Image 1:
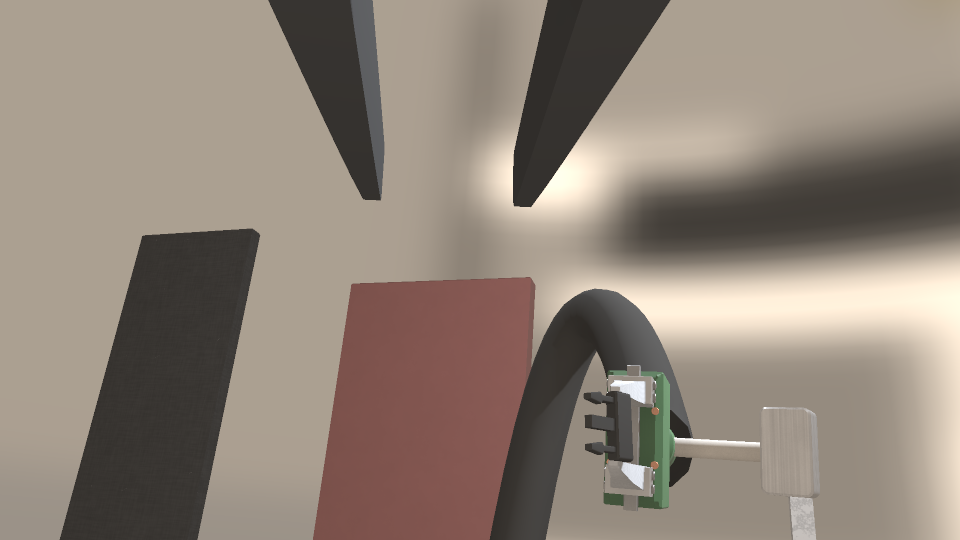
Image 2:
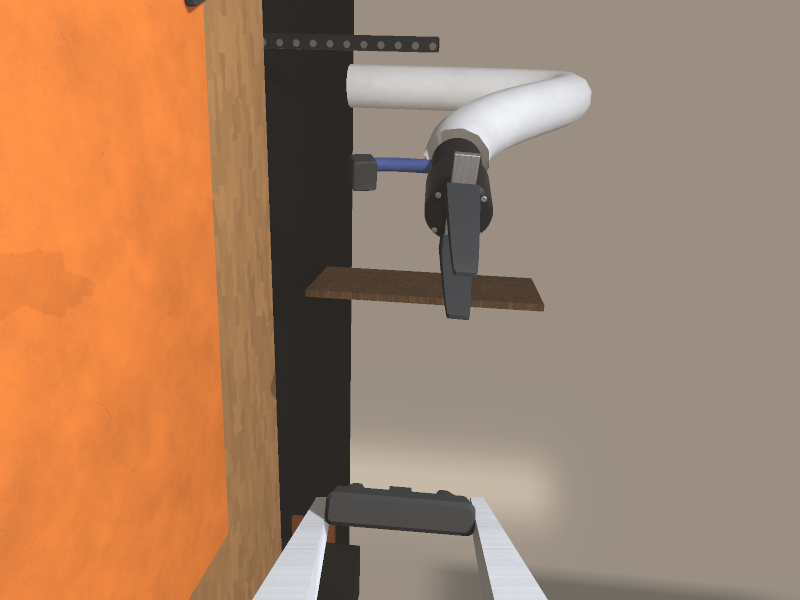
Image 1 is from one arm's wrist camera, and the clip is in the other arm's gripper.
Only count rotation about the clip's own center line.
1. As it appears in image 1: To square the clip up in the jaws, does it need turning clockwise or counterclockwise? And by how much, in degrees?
Clockwise, 5°

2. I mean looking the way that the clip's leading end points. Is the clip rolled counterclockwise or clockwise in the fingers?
Clockwise

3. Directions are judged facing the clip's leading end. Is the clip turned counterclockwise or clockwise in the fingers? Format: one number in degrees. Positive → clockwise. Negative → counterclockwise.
-5

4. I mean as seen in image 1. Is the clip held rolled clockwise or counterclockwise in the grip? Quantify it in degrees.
Counterclockwise, 5°
